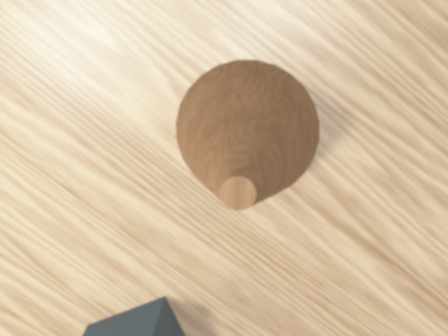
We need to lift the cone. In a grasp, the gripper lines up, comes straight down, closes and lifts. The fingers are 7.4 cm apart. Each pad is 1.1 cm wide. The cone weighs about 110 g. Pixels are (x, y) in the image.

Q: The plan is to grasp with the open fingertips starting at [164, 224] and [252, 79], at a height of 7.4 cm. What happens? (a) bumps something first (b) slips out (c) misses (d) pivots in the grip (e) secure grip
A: b
